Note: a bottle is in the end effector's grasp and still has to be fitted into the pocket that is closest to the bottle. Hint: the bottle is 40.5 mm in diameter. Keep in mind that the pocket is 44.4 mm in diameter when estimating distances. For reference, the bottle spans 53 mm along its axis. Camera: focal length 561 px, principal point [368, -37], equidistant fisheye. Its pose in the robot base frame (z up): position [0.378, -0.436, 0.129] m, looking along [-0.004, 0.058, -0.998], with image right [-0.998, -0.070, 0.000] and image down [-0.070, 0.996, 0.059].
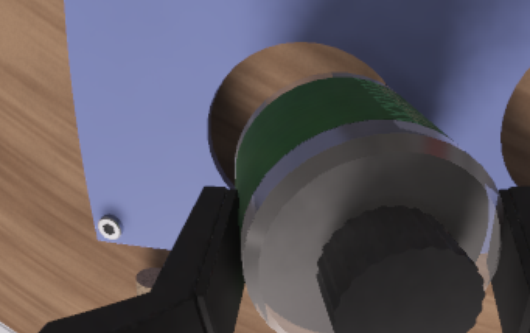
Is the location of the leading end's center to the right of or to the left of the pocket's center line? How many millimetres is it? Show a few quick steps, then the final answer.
Leading end at [331, 163], pocket at [304, 139]
Gap along the axis ≈ 6.9 mm
Pushed straight in, it lands at [333, 150]
Its miss has a component of 30.8 px right
Scale that way ≈ 4.54 px/mm
Offset = 30.8 / 4.54 = 6.8 mm
Answer: right, 6.8 mm
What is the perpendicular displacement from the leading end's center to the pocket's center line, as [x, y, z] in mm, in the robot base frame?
[6.5, -2.0, 0.0]
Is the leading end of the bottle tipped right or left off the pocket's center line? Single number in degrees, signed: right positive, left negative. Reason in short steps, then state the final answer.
Leading end at [331, 163]
50 mm back along its center line: [405, 300]
If it were straight, that would be at [308, 311]
The difference has a component of 92.5 px right
At about 7.71 px/mm, that's 92.5 / 7.71 = 12.0 mm
Its back end leans asin(12.0 / 50) = 14° that way, so its leading end points left
Answer: -14
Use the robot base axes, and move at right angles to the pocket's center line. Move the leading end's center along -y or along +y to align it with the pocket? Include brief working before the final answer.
Move right ≈ -6.8 mm, along [-0.99, 0.16, 0.00]
Move to the far side ≈ -1.0 mm, along [0.16, 0.99, 0.00]
y: -6.8 × 0.16 + -1.0 × 0.99 = -2.1 mm
Answer: -y
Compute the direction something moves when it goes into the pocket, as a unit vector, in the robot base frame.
[0.00, 0.00, -1.00]
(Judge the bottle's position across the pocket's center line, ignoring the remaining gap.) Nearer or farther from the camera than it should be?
farther
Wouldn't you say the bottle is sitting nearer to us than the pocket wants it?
No
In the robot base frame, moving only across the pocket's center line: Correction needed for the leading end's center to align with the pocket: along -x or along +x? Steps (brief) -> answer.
Move right ≈ -6.8 mm, along [-0.99, 0.16, 0.00]
Move to the far side ≈ -1.0 mm, along [0.16, 0.99, 0.00]
x: -6.8 × -0.99 + -1.0 × 0.16 = 6.6 mm
Answer: +x
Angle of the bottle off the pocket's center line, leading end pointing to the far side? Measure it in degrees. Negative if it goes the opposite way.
4
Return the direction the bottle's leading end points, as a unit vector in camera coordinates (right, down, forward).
[-0.25, -0.04, 0.97]
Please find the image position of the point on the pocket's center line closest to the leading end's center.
[300, 151]
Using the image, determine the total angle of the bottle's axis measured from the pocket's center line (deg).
14 degrees
